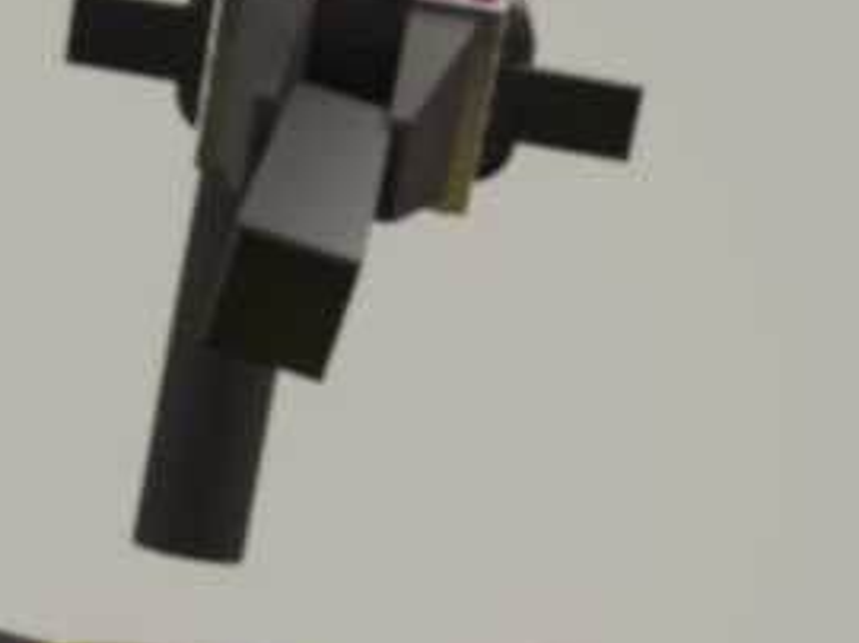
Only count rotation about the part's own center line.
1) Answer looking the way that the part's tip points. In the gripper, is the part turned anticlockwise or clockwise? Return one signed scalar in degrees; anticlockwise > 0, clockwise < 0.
+8
